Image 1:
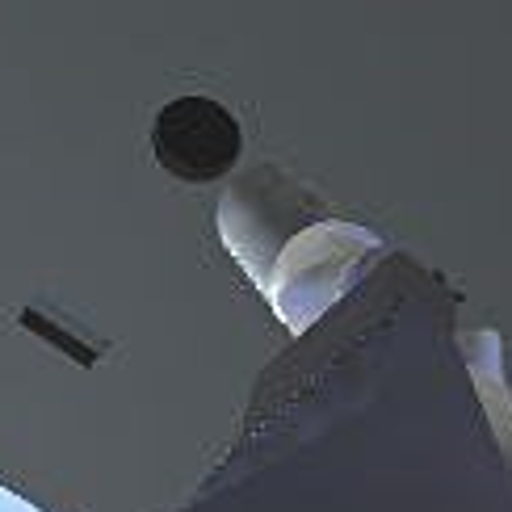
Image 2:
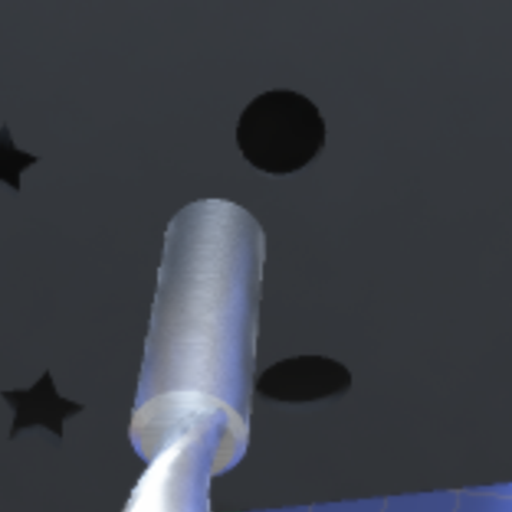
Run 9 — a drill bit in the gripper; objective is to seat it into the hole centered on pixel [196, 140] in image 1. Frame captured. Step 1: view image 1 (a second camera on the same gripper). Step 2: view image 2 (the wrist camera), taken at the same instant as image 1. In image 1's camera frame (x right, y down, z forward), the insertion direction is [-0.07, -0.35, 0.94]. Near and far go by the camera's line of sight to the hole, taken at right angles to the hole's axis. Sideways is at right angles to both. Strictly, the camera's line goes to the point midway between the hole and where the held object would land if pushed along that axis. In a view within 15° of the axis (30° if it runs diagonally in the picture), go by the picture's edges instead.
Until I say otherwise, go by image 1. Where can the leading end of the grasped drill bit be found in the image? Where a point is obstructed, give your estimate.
(265, 213)

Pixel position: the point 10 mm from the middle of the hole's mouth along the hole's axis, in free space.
(183, 165)

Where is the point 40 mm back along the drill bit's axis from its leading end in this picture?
(334, 284)

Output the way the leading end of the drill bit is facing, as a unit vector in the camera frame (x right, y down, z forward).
[-0.38, -0.13, 0.92]

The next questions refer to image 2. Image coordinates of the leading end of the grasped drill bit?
(216, 236)

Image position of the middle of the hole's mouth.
(281, 135)

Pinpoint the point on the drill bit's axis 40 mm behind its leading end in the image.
(188, 439)

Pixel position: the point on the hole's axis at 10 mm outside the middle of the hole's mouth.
(285, 144)

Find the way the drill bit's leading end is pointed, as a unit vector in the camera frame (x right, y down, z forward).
[0.03, -0.66, 0.75]

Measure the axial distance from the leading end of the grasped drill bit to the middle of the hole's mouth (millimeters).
26.7 mm

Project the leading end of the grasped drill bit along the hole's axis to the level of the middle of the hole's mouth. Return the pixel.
(213, 199)

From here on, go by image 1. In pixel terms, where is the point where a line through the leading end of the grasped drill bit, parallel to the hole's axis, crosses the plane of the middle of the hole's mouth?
(291, 138)

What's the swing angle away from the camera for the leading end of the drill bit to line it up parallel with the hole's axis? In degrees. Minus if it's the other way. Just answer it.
-19

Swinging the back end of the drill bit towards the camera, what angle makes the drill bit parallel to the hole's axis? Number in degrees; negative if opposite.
-19

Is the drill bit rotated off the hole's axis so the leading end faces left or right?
left

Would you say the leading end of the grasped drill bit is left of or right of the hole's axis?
right

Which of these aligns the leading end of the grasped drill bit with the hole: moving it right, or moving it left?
left
